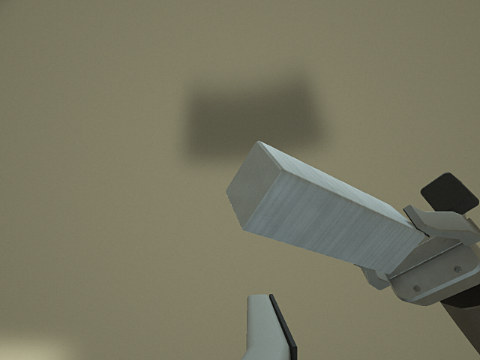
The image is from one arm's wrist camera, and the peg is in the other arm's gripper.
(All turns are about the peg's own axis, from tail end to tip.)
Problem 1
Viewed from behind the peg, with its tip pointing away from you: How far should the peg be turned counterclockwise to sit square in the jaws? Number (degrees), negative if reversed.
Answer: 15
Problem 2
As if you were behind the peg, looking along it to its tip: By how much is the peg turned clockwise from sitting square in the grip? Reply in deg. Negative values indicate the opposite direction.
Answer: 15
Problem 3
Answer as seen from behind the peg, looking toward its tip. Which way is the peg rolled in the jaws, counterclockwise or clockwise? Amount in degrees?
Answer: clockwise, 15°
